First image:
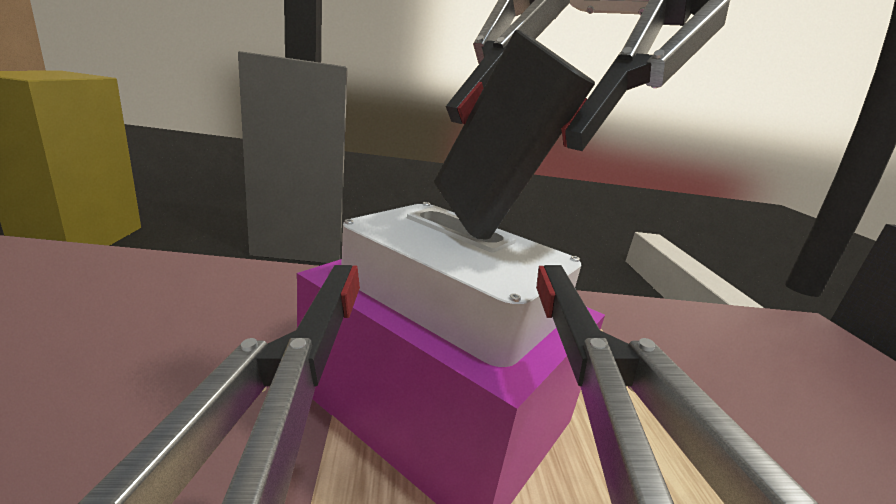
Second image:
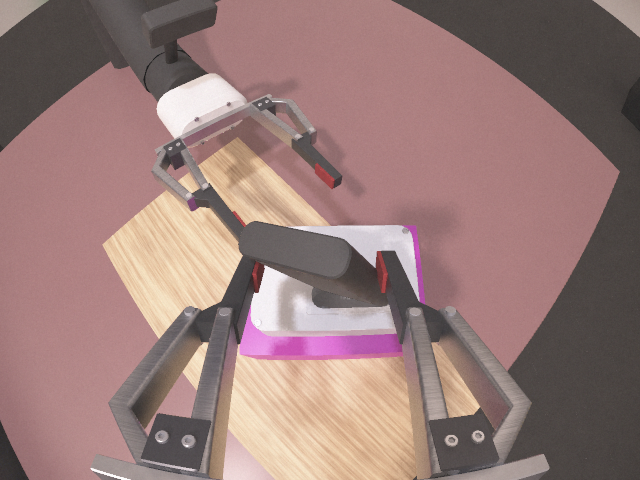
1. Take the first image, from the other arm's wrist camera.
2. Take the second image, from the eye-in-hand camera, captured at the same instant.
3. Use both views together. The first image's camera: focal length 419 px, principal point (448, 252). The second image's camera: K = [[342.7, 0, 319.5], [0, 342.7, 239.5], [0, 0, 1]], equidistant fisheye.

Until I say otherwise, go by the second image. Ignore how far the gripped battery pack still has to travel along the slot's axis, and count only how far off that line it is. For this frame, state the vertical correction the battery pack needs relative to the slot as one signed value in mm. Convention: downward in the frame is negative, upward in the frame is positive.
-3 mm
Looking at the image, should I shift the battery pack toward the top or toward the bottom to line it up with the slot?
Shift it toward the bottom of the image.
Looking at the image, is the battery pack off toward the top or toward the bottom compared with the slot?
It's off toward the top of the image.
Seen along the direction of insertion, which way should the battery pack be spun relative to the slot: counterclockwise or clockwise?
It should be spun counterclockwise.
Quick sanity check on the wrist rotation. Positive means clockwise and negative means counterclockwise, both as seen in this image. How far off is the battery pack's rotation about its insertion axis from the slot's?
20°
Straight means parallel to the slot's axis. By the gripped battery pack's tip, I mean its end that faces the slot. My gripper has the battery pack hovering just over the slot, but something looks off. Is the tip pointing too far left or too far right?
Too far right.
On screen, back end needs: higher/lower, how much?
Higher, 4°
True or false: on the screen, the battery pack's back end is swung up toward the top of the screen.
False
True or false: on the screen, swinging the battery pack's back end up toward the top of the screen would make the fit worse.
False
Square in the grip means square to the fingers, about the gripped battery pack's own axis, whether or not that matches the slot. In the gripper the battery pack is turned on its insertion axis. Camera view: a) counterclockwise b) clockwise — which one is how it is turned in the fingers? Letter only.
b
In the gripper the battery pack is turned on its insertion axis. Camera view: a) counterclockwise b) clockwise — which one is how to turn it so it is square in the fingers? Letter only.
a
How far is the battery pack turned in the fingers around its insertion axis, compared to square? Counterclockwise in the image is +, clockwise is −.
-18°
